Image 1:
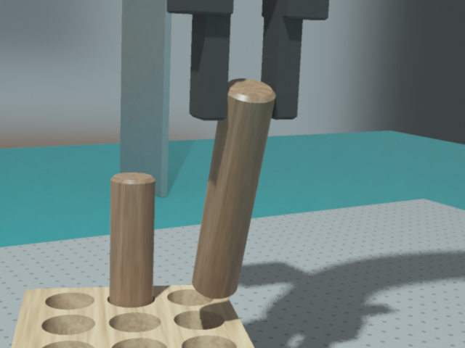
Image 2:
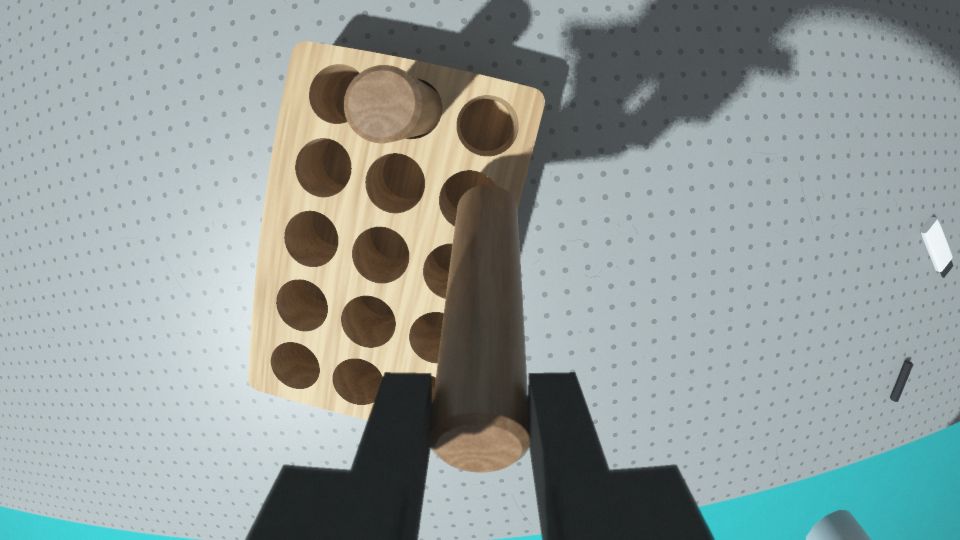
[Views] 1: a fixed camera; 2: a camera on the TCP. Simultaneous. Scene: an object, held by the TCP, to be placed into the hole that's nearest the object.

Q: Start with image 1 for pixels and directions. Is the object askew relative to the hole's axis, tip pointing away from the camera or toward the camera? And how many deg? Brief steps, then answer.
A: If it were straight, the object would be seen about 70° from end-on
It's seen about 52° from end-on
Its back end leans 70 - 52 = 18° toward the camera, so its tip points away from the camera
=> away, 18 deg
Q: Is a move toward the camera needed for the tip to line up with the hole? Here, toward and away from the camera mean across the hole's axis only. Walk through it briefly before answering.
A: Tip at [214, 286], hole at [199, 319]
Gap along the axis ≈ 18.8 mm
Pushed straight in, it lands at [212, 318]
Its miss has a component of 1.7 px away from the camera
Scale that way ≈ 0.69 px/mm
Offset = 1.7 / 0.69 = 2.5 mm
=> yes
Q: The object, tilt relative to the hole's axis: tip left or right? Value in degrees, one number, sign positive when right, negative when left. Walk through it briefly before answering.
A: Tip at [214, 286]
50 mm back along its center line: [227, 210]
If it were straight, that would be at [217, 198]
The difference has a component of 10.1 px right
At about 1.9 px/mm, that's 10.1 / 1.9 = 5.3 mm
Its back end leans asin(5.3 / 50) = 6° that way, so its tip points left
=> -6
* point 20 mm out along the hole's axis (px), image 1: [200, 285]
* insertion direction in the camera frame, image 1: [-0.04, 0.98, 0.19]
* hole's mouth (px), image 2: [469, 200]
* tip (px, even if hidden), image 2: [487, 209]
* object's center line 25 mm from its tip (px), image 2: [486, 240]
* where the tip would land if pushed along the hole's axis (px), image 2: [486, 202]
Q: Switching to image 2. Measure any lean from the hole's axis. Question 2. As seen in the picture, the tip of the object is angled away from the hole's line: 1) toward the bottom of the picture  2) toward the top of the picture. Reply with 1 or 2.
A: 2
